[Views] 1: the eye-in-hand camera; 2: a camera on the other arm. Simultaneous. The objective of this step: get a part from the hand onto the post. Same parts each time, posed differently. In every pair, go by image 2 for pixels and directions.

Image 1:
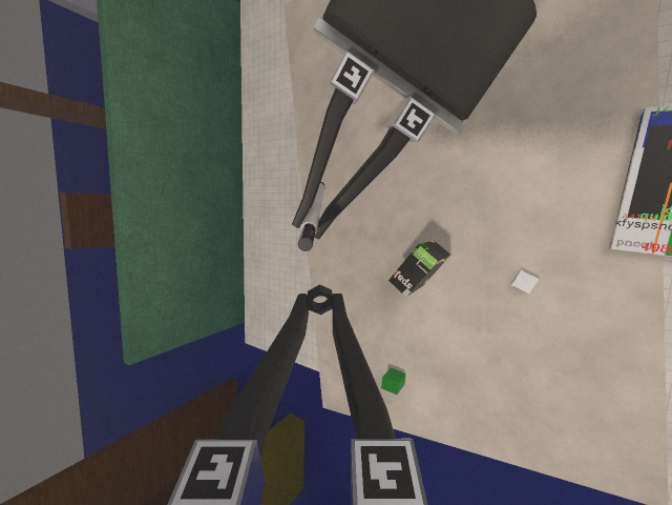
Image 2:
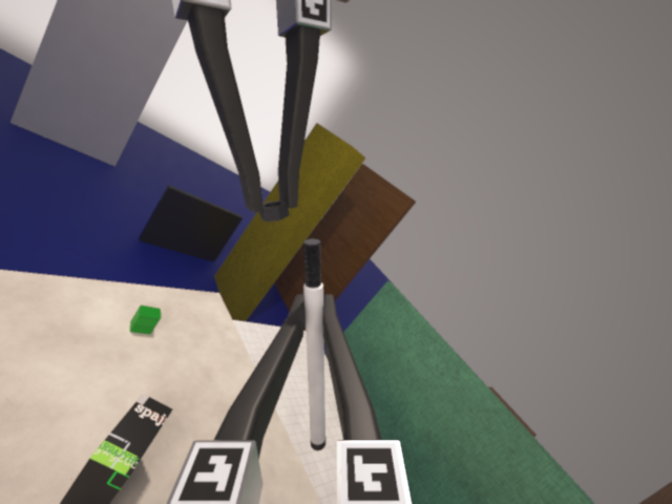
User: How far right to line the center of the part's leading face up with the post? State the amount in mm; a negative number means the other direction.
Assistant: 17.0
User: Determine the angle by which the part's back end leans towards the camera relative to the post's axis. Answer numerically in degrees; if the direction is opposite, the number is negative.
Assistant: 3
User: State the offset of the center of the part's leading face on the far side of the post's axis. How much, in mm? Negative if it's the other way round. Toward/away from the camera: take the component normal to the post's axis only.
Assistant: 22.2
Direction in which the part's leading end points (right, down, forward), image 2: [0.11, 0.90, 0.41]

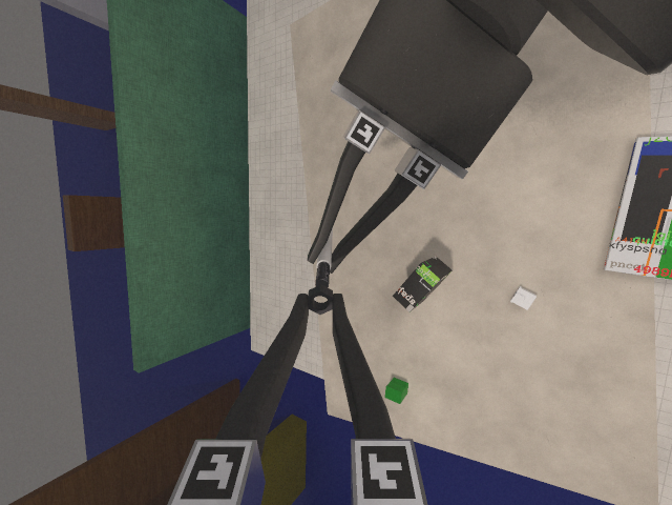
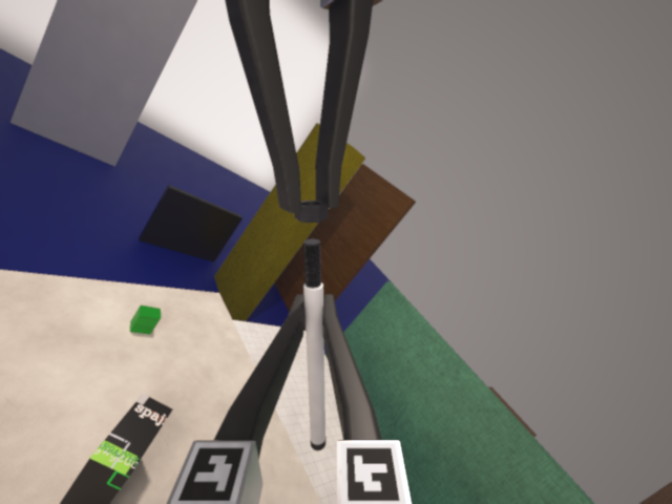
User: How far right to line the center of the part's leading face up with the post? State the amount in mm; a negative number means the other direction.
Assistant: 0.0
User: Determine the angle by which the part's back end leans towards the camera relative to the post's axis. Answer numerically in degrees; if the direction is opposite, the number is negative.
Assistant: 0
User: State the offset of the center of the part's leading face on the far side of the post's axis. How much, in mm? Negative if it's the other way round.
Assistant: 0.0
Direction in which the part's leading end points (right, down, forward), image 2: [0.00, 0.93, 0.36]

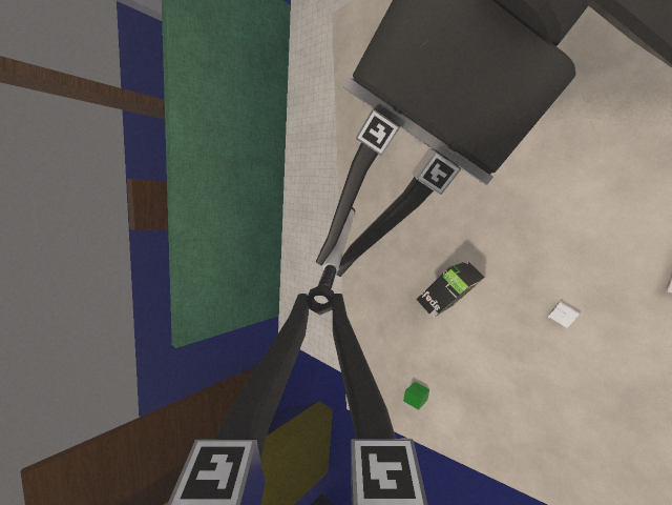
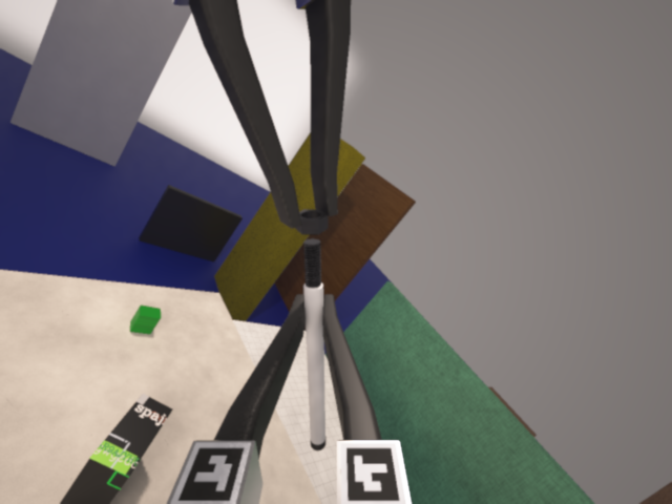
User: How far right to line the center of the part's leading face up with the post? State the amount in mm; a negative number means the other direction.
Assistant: 0.1
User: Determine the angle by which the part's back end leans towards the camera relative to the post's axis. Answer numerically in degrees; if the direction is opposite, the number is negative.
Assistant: 7
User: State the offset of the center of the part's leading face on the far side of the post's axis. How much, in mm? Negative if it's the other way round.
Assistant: -0.1
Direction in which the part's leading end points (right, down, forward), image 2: [-0.01, 0.88, 0.47]

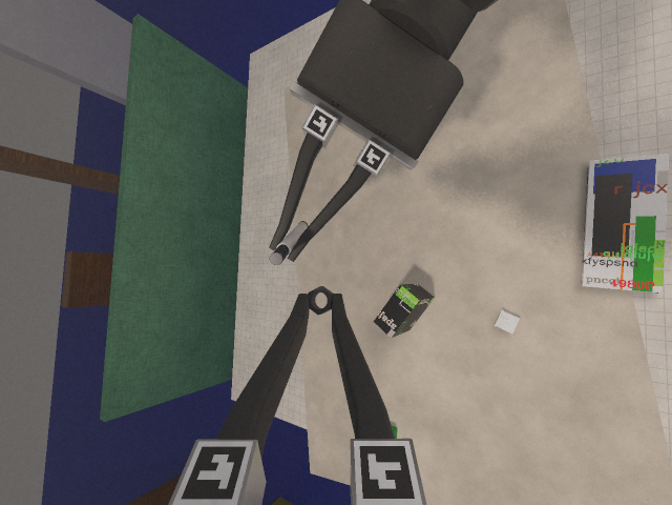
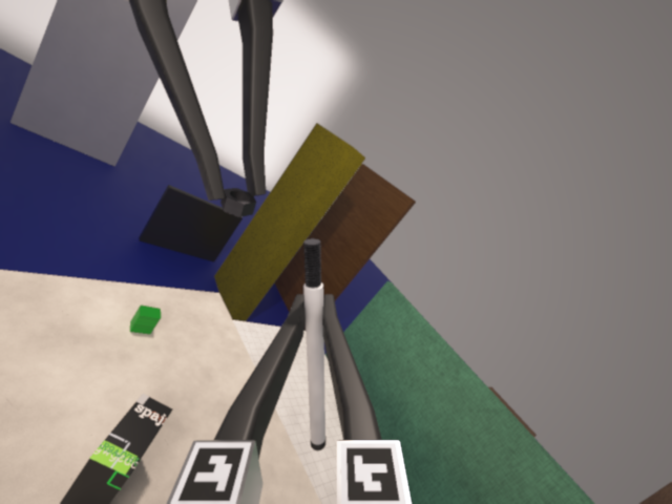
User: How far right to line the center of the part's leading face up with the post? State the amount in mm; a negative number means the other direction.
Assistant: 32.3
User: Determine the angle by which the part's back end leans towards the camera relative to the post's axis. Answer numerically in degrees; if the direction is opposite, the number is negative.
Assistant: 15
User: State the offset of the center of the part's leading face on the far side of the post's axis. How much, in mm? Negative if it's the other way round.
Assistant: 9.1
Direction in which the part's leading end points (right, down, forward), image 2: [-0.38, 0.79, 0.48]

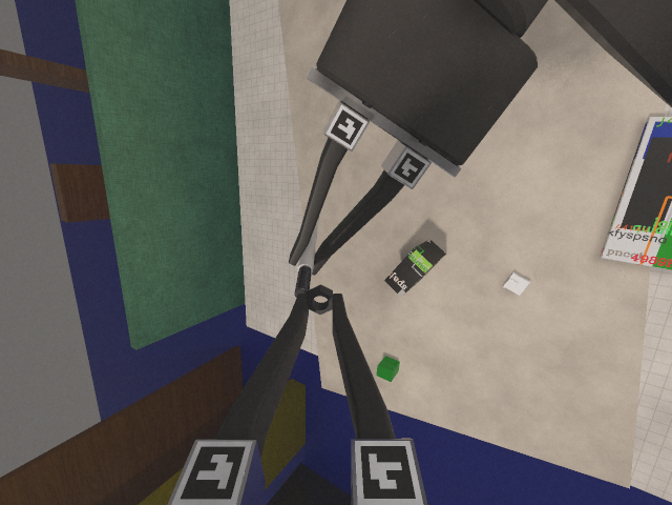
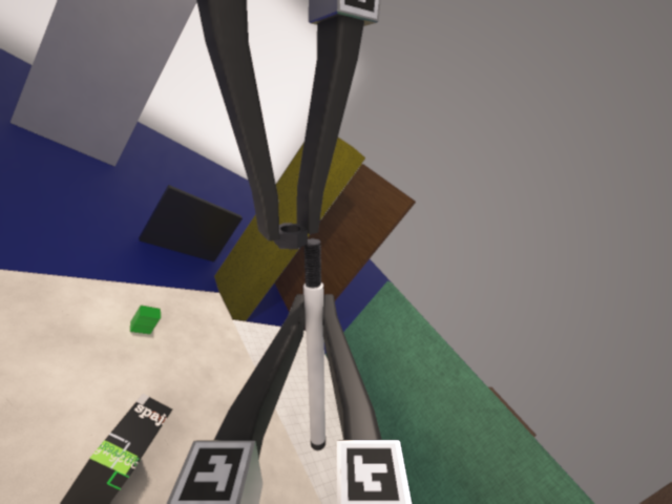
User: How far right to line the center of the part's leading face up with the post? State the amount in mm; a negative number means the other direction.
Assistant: 9.6
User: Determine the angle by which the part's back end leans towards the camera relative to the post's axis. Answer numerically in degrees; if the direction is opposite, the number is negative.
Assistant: 6
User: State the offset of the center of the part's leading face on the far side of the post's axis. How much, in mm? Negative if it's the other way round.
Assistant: -4.2
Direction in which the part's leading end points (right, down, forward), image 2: [-0.06, 0.90, 0.44]

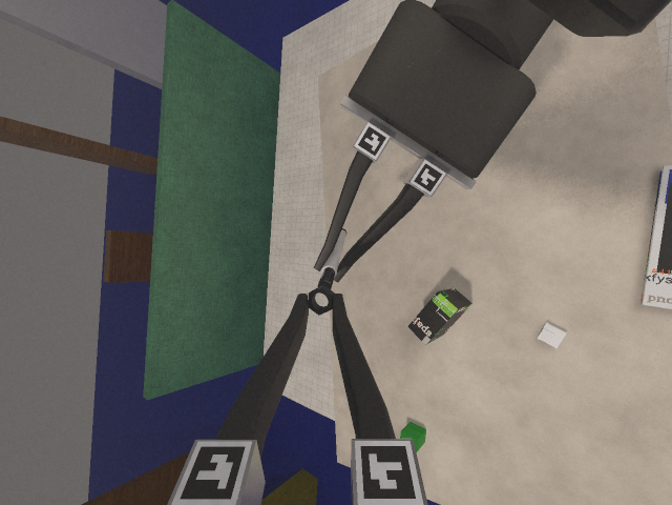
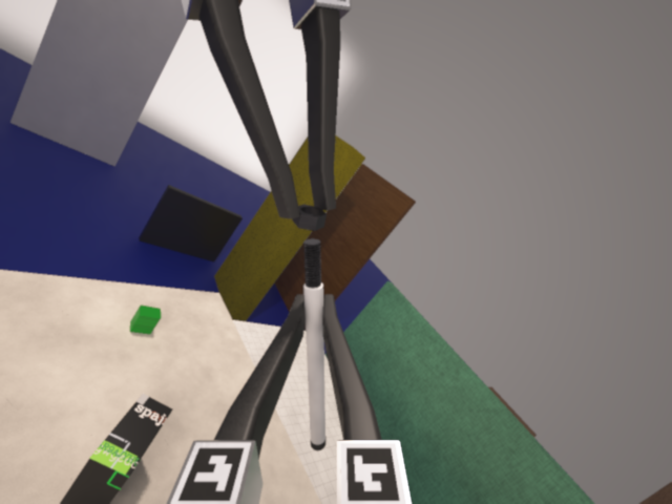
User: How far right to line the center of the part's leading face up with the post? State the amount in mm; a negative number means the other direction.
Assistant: 1.6
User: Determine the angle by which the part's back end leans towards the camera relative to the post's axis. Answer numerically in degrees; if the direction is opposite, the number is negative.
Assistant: 8
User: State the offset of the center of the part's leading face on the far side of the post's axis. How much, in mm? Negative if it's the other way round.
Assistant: 3.0
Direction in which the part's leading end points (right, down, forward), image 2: [-0.21, 0.86, 0.46]
